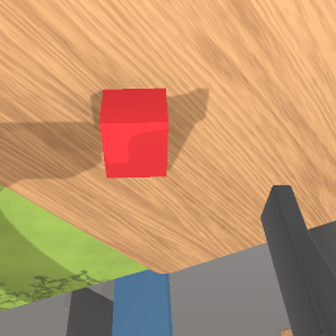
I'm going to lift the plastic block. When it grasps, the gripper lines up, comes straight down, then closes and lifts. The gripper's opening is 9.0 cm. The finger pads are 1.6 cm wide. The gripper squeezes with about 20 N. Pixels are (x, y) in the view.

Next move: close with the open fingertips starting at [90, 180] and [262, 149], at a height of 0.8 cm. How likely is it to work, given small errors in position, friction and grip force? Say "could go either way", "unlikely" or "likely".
unlikely
